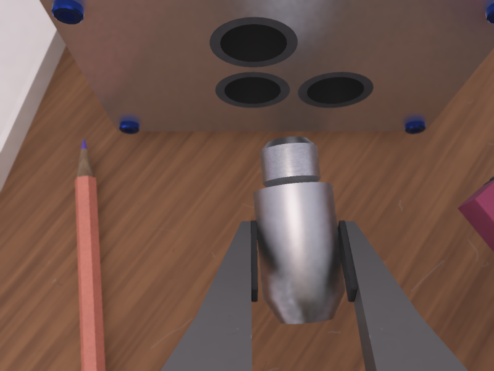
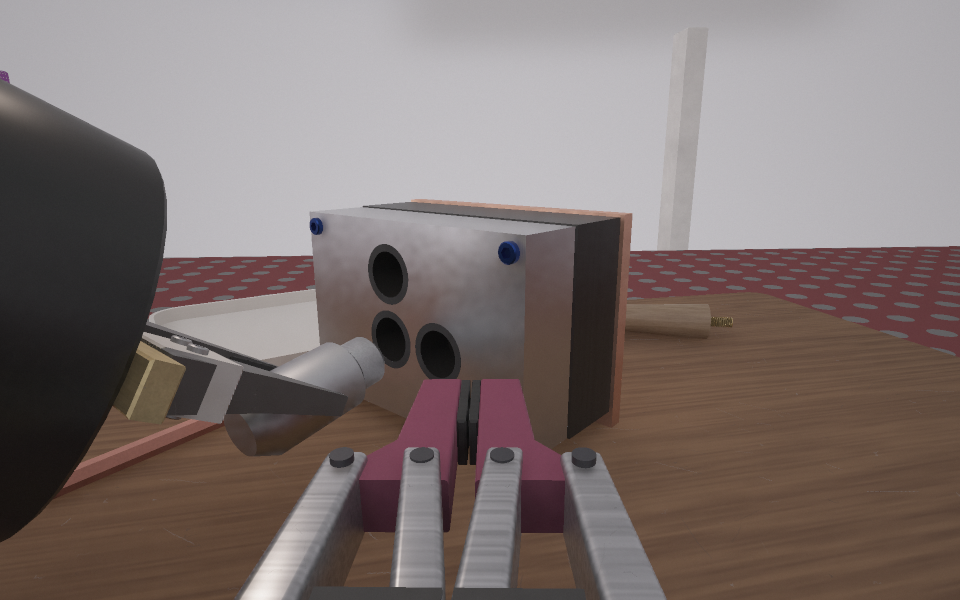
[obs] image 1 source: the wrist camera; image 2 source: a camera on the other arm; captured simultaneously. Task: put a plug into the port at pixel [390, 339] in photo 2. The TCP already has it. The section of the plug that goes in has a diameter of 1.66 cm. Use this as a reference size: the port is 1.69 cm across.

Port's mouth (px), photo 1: [252, 91]
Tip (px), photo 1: [287, 142]
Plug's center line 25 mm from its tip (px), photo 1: [296, 228]
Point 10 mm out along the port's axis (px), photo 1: [252, 121]
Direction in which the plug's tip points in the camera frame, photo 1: [-0.09, -0.98, 0.16]
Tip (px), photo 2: [371, 356]
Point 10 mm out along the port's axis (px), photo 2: [368, 346]
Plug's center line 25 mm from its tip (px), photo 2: [313, 390]
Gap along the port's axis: 16.5 mm
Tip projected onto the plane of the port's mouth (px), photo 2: [408, 344]
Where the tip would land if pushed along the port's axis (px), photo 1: [286, 90]

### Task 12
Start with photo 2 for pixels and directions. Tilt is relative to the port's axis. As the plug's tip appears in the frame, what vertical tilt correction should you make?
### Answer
Tip tilted down

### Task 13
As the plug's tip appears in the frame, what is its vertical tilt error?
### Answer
Tip tilted up

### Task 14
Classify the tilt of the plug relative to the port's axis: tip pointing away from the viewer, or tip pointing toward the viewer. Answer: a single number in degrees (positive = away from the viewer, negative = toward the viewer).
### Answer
+1.5

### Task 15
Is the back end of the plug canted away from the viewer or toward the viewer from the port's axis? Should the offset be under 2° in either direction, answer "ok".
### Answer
ok

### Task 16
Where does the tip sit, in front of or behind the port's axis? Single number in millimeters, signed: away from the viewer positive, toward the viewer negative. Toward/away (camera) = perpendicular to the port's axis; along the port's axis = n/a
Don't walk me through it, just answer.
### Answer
-9.3

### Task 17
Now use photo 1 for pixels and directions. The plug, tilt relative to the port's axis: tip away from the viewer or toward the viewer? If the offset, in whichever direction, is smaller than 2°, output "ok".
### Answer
Toward

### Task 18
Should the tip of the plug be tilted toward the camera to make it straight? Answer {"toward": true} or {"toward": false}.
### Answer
{"toward": false}
